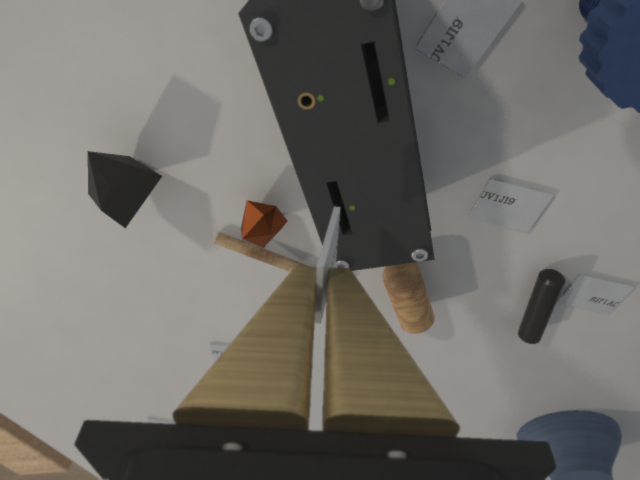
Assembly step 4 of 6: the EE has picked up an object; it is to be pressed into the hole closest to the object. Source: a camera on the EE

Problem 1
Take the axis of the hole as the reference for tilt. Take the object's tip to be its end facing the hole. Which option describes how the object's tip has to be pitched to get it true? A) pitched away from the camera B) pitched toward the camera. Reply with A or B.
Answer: B

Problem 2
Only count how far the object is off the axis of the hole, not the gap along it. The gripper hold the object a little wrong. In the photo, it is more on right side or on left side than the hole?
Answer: Left side

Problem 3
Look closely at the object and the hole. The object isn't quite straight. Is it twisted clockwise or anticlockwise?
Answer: clockwise

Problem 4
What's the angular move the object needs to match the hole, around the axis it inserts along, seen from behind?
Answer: 17 degrees counterclockwise

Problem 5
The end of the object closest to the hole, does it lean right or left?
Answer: It leans right.
